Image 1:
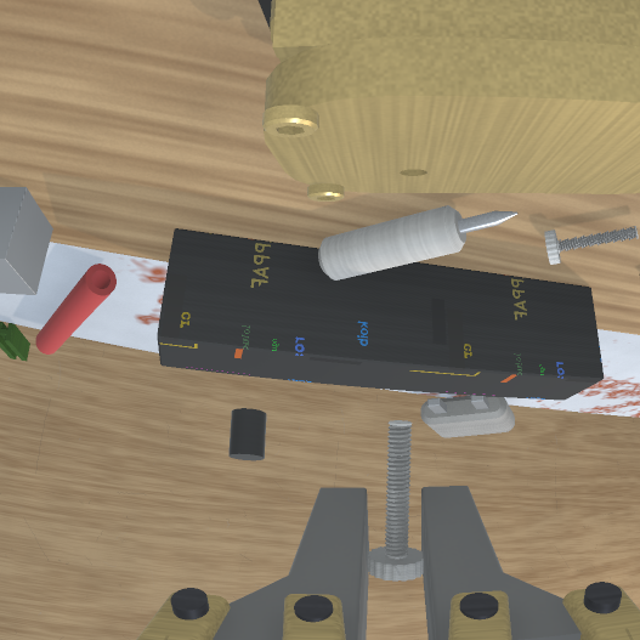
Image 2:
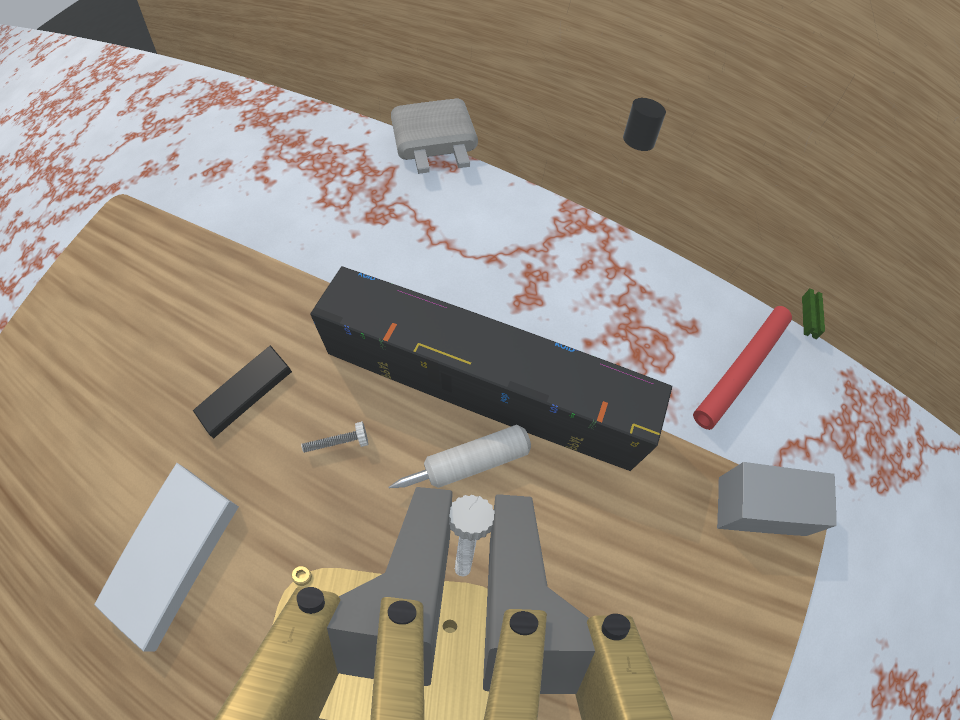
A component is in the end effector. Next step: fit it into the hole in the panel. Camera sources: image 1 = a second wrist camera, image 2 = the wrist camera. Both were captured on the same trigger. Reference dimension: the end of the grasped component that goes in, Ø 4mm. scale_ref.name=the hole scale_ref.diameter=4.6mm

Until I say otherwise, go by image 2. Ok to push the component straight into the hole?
Not yet. Tilt the component's rear end 2 degrees left, pivoting on its tip. Shift the component 2.6 mm left. Then guide it straight in.
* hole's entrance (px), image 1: [413, 172]
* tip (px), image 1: [400, 422]
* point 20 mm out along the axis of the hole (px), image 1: [414, 293]
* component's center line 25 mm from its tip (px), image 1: [396, 565]
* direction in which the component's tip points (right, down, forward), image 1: [0.03, -1.00, 0.09]
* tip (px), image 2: [462, 569]
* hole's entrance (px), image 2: [449, 626]
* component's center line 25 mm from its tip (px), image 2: [471, 516]
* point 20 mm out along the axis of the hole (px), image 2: [450, 602]
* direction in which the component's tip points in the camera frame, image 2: [-0.10, 0.76, 0.64]
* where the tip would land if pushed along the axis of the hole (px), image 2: [458, 626]
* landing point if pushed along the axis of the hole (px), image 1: [397, 173]

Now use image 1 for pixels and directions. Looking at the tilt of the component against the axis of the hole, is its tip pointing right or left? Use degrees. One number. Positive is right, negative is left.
2
